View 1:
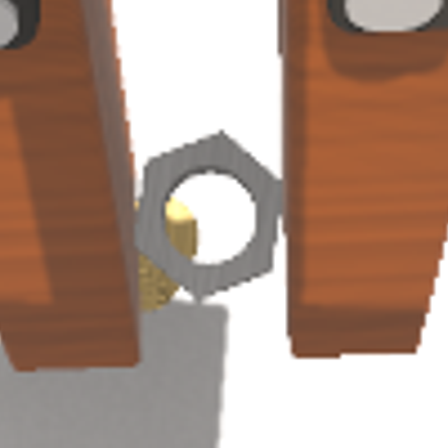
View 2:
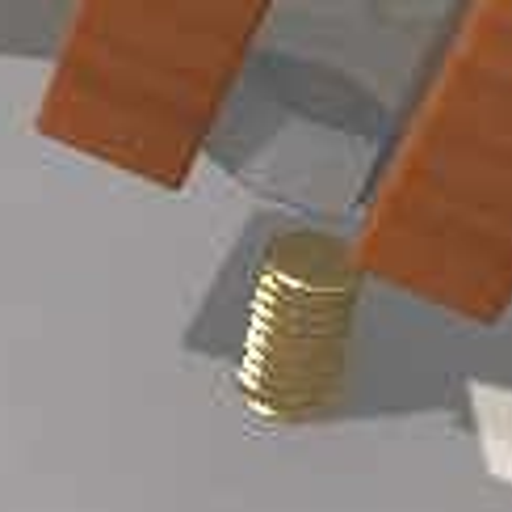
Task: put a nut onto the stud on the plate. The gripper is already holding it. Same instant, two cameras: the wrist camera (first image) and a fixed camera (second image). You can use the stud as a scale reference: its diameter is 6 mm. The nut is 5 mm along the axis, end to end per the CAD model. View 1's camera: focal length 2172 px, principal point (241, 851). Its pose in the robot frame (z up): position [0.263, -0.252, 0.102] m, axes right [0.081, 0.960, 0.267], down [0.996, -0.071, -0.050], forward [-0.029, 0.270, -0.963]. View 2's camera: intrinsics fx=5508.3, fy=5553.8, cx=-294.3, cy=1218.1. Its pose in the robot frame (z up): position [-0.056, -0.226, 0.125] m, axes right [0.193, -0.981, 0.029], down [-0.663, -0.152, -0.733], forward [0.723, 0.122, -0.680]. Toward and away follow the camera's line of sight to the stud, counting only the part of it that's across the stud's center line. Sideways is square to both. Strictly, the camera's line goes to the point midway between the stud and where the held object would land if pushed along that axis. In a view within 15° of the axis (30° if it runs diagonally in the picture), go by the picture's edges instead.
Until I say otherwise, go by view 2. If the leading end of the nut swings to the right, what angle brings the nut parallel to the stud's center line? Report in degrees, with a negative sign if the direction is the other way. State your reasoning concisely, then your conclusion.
Leading end at (281, 174)
10 mm back along its center line: (354, 14)
If it were straight, that would be at (313, 21)
The difference has a component of 38.2 px to the right
At about 18.08 px/mm, that's 38.2 / 18.08 = 2.1 mm
Its rear end leans asin(2.1 / 10) = 12° that way, so its leading end points to the left
So: 12
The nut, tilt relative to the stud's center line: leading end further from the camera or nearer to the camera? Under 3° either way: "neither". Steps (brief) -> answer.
If it were straight, the nut would be seen about 57° from end-on
It's seen about 72° from end-on
Its rear end leans 72 - 57 = 15° further from the camera, so its leading end points nearer to the camera
So: Nearer
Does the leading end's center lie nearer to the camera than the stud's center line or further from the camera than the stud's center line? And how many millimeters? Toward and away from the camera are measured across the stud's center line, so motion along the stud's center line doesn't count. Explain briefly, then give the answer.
View 2: leading end at (281, 174), stud at (314, 259)
View 1: leading end at (210, 220), stud at (160, 232)
Let g be the gap along the axis, d the offset away from view 2's camera, and s the offset to the right in view 2
s ≈ -2.8 mm
In view 2 it looks 4.2 mm out along the axis: 0.83 g + 0.56 d = 4.2
In view 1 it looks 2.2 mm out along the axis: 0.36 g - 0.82 d - 0.43 s = 2.2
Solving: g = 4.5 mm, d = 0.8 mm
So: Further, 0.8 mm
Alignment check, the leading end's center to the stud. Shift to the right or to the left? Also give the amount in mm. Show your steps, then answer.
Leading end at (281, 174), stud at (314, 259)
Gap along the axis ≈ 4.5 mm
Pushed straight on, it lands at (267, 241)
Its miss has a component of 49.4 px to the left
Scale that way ≈ 17.57 px/mm
Offset = 49.4 / 17.57 = 2.8 mm
So: Right, 2.8 mm
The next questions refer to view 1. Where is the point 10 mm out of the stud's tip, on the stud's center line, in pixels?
(182, 181)
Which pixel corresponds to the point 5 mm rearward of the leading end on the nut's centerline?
(209, 214)
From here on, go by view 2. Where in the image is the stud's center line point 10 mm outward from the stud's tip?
(347, 109)
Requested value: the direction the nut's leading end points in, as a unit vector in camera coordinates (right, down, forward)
[-0.35, 0.79, 0.50]
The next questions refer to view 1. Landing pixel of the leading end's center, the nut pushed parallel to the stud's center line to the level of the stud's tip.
(199, 242)
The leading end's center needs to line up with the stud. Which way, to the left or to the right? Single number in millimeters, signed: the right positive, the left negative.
-2.8
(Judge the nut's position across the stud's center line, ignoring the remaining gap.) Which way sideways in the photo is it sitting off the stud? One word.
right
